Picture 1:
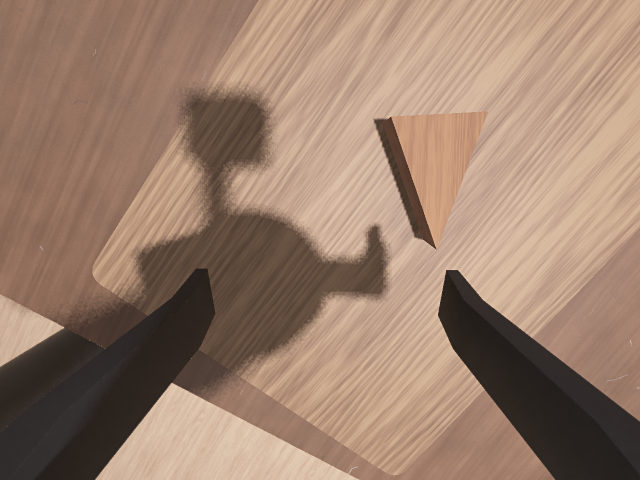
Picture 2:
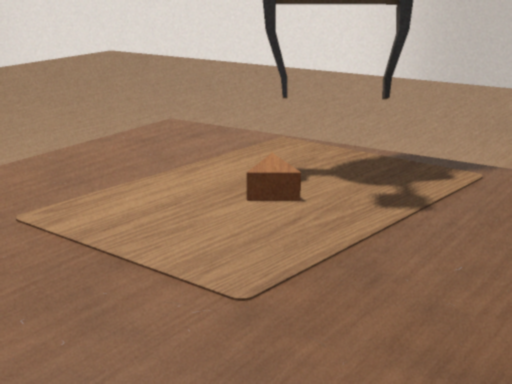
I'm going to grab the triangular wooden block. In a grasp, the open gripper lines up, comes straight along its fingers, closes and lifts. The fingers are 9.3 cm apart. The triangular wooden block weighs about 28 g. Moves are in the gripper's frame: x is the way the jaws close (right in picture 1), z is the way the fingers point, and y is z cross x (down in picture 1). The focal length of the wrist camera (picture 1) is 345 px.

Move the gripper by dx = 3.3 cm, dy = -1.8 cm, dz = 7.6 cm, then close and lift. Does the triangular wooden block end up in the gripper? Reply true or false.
true
